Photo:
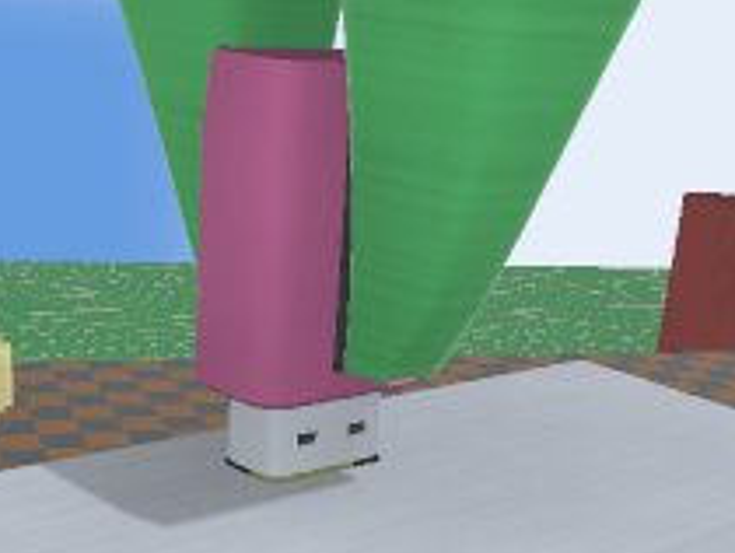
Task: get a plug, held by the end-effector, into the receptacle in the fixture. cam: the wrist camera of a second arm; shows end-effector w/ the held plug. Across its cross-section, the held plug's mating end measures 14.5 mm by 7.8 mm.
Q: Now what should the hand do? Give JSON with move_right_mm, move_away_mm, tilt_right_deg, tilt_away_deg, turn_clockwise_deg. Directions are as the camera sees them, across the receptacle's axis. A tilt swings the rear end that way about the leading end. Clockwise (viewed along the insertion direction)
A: {"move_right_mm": 0.1, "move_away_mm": -0.2, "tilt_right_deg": 0, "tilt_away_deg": 0, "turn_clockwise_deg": 0}
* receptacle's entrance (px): (303, 458)
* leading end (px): (303, 456)
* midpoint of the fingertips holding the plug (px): (320, 349)
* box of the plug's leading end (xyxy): [219, 433, 383, 481]
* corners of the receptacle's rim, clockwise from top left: (215, 459), (332, 434), (389, 458), (270, 486)
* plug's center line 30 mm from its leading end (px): (323, 136)
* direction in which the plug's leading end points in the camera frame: [-0.08, 0.90, 0.43]
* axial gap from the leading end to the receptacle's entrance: 0 mm
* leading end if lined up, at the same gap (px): (303, 457)
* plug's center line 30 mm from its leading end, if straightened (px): (323, 136)
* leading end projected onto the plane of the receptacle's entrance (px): (303, 458)
